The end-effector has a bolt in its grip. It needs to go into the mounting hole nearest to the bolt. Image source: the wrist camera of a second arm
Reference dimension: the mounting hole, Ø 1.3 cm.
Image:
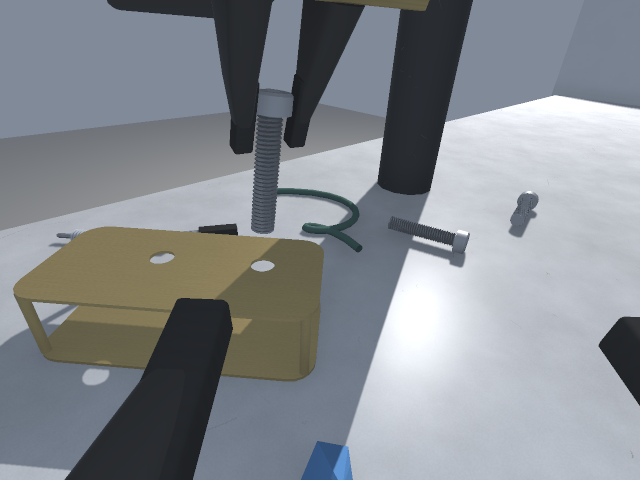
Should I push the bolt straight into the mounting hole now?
No. Tilt the bolt's top 5.3 deg to the left and 2.1 deg nearer to the camera, pivoting on its tip. Move the bolt 0.6 mm to the left and 1.7 mm further from the camera. Then slide it straight in.
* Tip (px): (262, 229)
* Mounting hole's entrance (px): (262, 264)
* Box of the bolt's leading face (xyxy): [251, 224, 274, 234]
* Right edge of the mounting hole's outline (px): (274, 263)
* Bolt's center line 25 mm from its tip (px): (265, 181)
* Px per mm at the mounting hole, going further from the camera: 1.0
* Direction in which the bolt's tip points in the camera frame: [-0.13, 0.88, 0.45]
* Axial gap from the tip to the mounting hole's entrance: 22.4 mm
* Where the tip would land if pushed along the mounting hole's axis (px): (263, 266)
